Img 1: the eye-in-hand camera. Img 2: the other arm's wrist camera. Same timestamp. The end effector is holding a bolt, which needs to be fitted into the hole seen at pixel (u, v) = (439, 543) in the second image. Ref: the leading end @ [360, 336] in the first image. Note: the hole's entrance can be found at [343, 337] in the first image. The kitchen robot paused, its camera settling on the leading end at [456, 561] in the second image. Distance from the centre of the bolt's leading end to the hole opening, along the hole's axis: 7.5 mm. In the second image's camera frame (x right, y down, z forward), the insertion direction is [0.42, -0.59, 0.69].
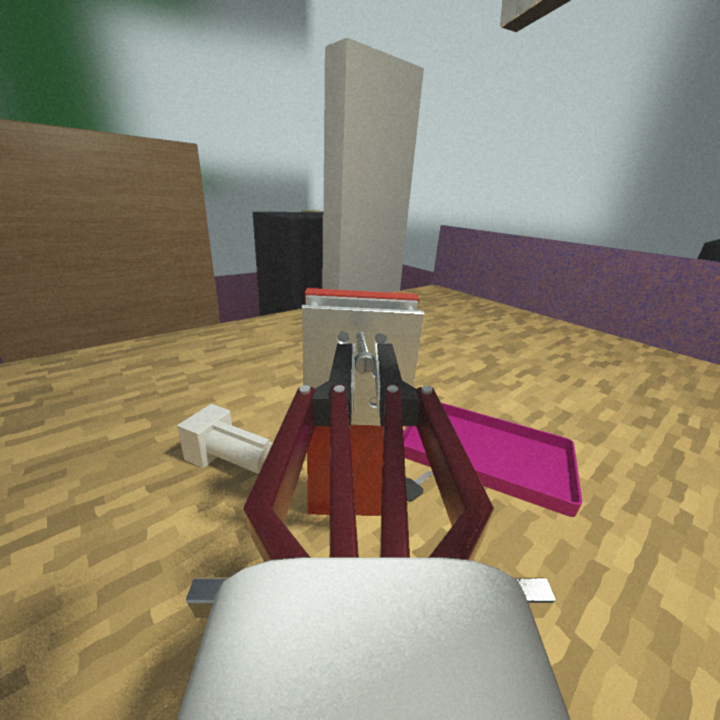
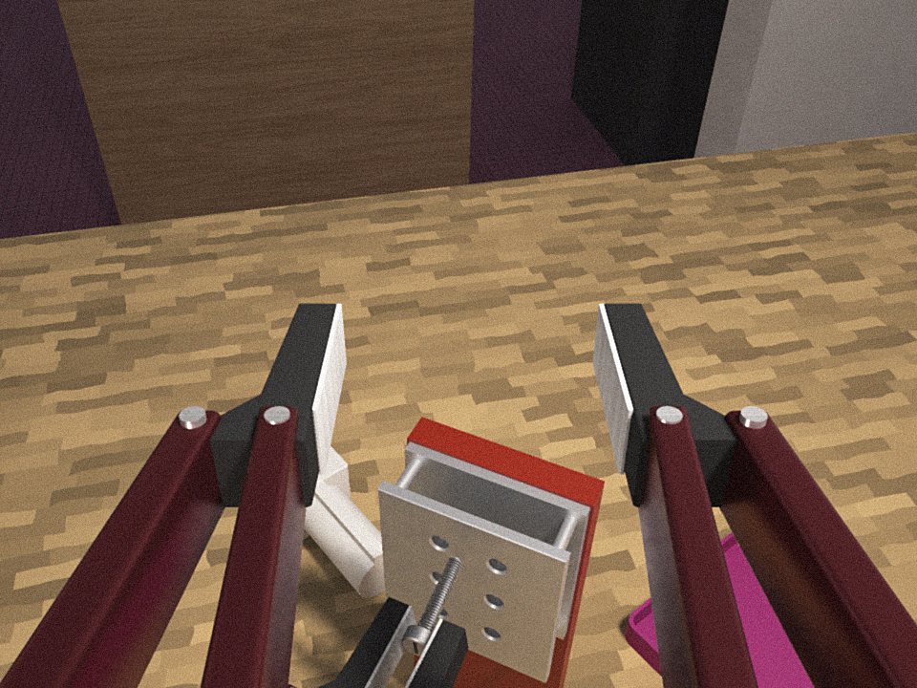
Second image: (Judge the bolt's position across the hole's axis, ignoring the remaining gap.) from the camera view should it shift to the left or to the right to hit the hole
to the left
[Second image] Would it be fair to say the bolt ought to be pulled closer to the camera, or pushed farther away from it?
pushed
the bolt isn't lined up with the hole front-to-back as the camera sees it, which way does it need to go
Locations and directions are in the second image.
back, away from the camera
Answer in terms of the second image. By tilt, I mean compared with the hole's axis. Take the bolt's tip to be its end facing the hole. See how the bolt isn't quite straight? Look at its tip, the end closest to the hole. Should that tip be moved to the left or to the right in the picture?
Right
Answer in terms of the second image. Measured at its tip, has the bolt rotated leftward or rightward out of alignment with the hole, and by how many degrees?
Leftward, 3°
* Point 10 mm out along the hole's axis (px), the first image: [342, 343]
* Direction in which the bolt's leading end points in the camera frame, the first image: [-0.07, -0.48, 0.88]
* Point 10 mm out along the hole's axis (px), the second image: [427, 563]
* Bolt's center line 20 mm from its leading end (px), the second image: [435, 605]
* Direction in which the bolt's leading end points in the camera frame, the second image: [0.37, -0.63, 0.68]
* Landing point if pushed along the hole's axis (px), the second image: [464, 546]
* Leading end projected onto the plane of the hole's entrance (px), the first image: [360, 331]
